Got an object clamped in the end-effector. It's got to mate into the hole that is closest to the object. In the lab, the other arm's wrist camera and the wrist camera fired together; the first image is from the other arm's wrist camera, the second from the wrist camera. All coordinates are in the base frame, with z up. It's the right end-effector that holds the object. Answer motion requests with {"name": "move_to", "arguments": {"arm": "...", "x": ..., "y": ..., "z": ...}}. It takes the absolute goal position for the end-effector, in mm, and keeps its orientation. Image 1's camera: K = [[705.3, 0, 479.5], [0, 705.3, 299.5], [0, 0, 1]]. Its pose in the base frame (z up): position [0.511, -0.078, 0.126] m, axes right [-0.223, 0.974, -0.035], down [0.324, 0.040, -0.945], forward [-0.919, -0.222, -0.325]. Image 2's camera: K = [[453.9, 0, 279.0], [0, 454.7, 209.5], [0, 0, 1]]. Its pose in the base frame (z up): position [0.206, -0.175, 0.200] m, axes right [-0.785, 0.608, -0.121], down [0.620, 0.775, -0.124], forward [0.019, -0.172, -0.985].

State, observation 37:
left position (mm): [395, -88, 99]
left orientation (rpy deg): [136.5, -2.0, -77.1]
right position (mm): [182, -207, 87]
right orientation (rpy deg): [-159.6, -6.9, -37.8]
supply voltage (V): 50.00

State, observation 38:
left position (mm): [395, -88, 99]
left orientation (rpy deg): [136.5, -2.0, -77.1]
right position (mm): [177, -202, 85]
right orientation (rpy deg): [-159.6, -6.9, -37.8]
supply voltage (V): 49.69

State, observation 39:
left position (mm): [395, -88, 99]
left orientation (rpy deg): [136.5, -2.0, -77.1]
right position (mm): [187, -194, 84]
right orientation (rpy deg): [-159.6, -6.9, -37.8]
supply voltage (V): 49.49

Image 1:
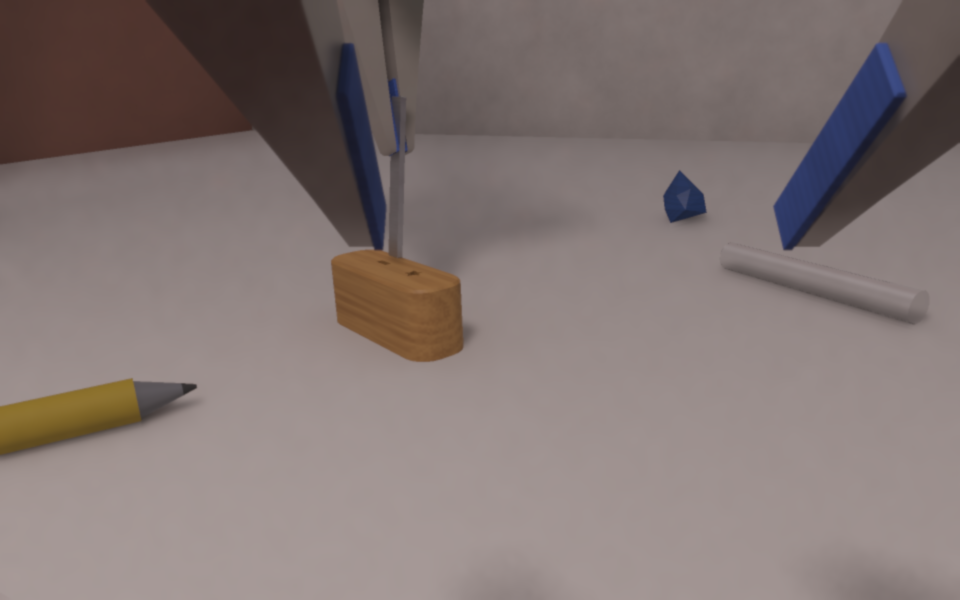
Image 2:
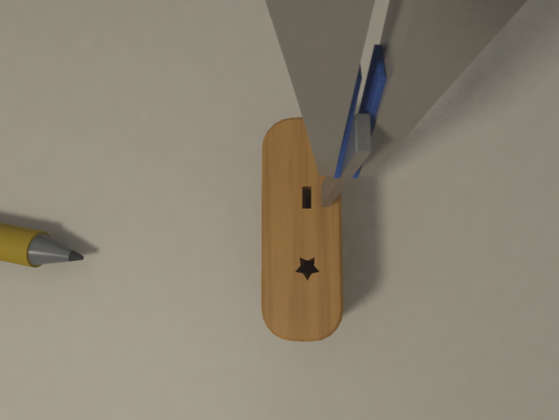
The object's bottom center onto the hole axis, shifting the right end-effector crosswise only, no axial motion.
{"name": "move_to", "arguments": {"arm": "right", "x": 193, "y": -198, "z": 84}}
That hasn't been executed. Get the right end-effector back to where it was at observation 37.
{"name": "move_to", "arguments": {"arm": "right", "x": 182, "y": -207, "z": 87}}
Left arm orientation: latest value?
[136.5, -2.0, -77.1]
